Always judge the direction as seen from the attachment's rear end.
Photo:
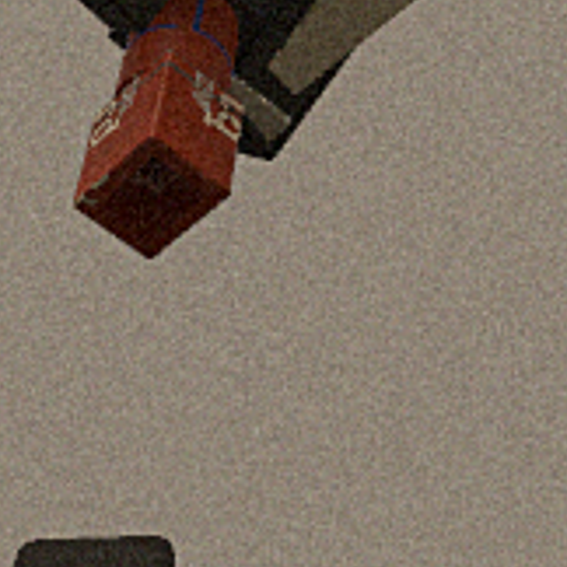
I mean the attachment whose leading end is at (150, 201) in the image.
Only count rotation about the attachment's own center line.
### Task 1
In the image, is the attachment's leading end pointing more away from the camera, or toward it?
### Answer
Toward
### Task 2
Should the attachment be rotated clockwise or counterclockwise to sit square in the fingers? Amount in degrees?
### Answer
Counterclockwise, 11°
